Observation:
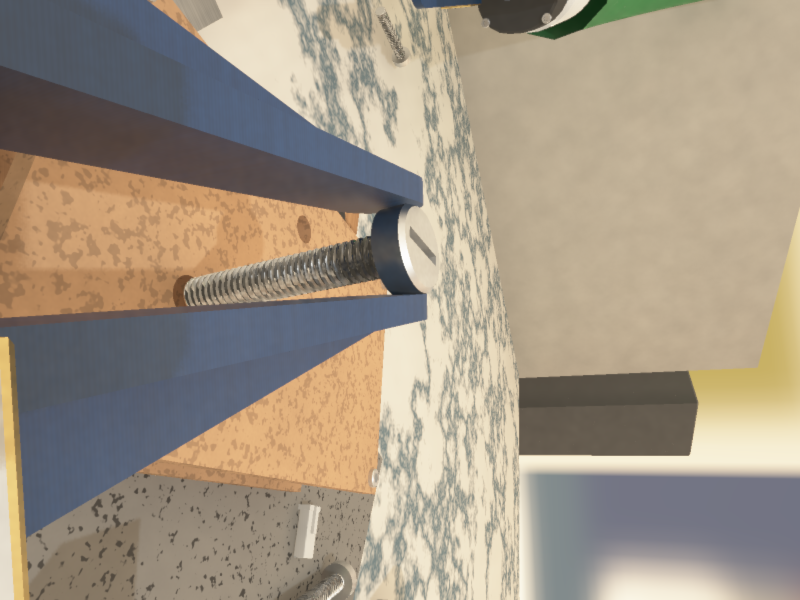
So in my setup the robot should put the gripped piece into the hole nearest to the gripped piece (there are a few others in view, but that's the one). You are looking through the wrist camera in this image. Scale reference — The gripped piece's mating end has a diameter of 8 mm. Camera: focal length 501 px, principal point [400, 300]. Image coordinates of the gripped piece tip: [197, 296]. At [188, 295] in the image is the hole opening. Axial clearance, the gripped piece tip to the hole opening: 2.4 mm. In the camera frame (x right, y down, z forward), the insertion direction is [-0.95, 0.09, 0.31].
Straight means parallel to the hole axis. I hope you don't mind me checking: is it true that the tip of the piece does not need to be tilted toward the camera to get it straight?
No
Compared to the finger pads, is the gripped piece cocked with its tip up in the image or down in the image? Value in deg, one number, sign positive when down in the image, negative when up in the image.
7.7
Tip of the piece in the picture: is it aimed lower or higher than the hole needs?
lower
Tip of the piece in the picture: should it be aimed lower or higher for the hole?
higher
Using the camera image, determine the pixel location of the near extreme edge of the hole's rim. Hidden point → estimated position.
[173, 297]
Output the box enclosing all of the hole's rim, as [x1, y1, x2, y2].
[172, 274, 202, 316]
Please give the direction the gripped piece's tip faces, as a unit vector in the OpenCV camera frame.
[-0.89, 0.15, 0.43]
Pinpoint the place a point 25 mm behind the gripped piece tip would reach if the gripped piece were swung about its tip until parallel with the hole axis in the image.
[304, 284]
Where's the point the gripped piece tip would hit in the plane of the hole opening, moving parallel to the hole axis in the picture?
[188, 297]
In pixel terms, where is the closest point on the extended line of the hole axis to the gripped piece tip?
[197, 294]
